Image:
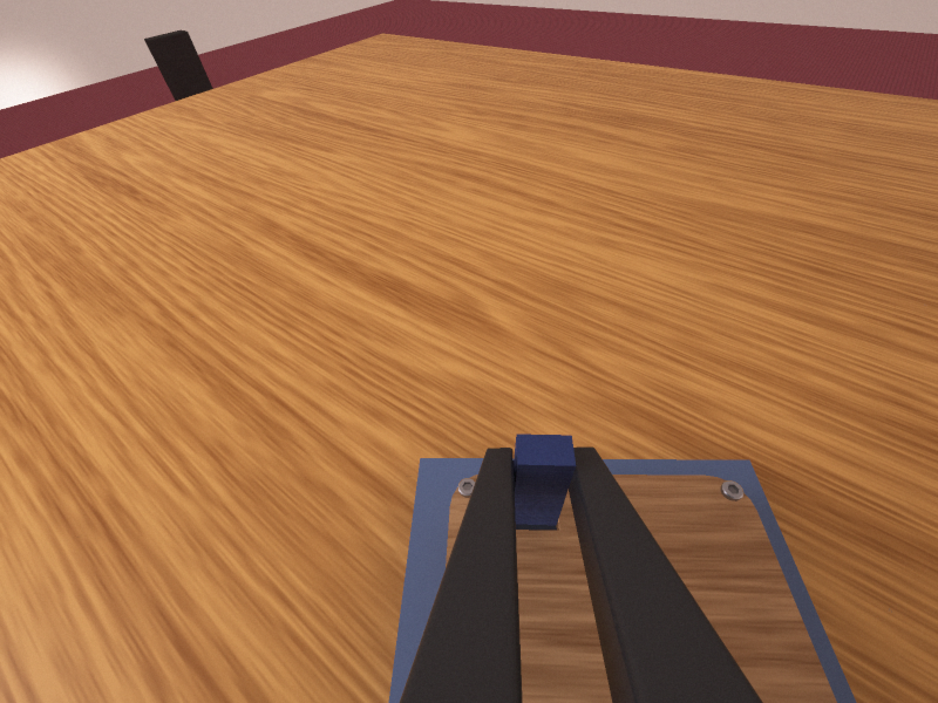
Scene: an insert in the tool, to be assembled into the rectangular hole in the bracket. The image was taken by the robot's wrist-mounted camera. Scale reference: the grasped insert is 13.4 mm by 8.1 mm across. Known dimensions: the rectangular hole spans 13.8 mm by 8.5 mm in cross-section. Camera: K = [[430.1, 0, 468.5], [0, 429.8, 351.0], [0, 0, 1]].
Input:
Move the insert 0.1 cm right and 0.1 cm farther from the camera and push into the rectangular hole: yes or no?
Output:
Yes. It's already straight, so go ahead.
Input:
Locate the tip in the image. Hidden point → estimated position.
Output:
[532, 511]
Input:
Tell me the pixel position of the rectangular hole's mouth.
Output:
[535, 515]
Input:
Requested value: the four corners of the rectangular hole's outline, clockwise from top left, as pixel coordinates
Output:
[512, 502], [556, 502], [559, 530], [513, 529]
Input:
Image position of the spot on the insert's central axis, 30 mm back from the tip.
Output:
[542, 463]
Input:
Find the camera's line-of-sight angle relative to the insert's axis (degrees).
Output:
23 deg
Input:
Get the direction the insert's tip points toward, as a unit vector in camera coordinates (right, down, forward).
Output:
[0.03, 0.67, 0.74]
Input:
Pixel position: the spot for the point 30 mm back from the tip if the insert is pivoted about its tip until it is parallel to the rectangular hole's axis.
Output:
[538, 462]
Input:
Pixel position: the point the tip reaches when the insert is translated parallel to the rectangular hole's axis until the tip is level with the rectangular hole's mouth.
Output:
[531, 518]
